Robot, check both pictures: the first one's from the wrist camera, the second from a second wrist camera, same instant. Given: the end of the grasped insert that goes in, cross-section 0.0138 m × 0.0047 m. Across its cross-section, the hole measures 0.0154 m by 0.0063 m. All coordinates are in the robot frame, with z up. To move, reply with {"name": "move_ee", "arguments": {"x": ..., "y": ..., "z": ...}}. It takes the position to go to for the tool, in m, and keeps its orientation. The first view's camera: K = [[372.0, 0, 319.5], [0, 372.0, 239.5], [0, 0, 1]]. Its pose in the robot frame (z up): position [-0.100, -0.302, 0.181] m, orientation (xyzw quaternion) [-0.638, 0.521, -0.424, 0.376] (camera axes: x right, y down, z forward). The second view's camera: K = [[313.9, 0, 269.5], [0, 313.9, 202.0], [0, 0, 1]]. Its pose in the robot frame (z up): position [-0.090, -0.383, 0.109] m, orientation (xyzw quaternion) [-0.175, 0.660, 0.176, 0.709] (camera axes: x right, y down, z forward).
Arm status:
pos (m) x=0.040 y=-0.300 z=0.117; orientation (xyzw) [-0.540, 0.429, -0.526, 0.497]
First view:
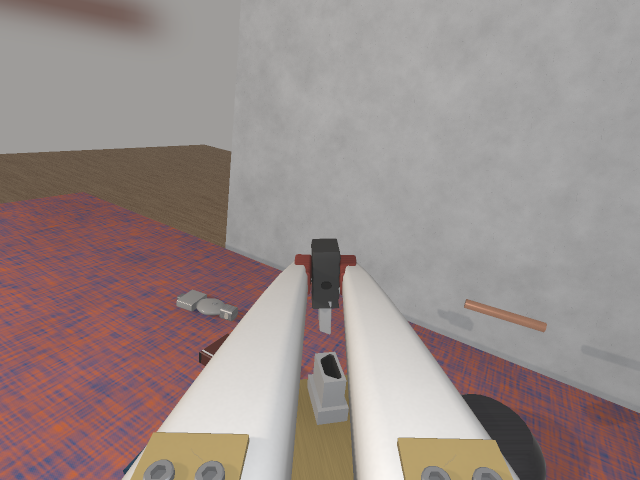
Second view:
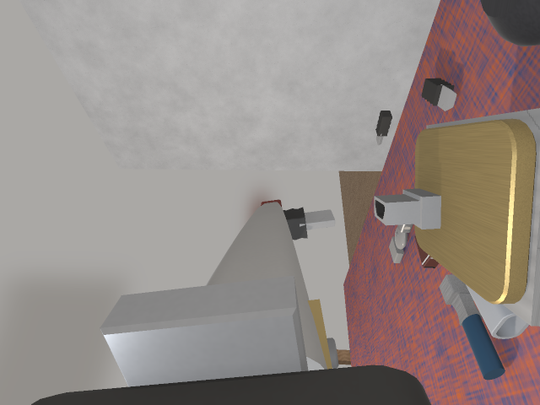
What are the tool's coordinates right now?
x=0.040 y=-0.300 z=0.117
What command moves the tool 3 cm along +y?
{"name": "move_ee", "arguments": {"x": 0.040, "y": -0.270, "z": 0.117}}
